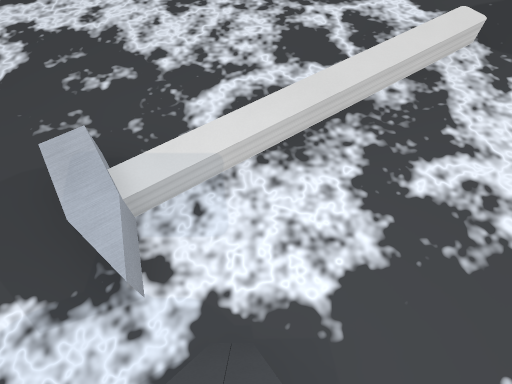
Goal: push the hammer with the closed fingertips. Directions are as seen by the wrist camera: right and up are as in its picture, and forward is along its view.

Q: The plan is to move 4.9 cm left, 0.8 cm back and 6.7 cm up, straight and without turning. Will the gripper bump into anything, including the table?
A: No

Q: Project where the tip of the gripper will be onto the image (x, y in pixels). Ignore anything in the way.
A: (75, 151)

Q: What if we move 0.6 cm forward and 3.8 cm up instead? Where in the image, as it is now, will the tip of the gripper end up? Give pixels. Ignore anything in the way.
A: (233, 234)
